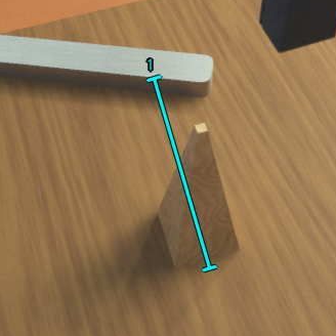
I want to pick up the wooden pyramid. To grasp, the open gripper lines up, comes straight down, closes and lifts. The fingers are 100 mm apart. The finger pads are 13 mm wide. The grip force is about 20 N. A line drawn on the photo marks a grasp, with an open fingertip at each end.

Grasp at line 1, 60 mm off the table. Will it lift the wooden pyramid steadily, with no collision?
Yes.
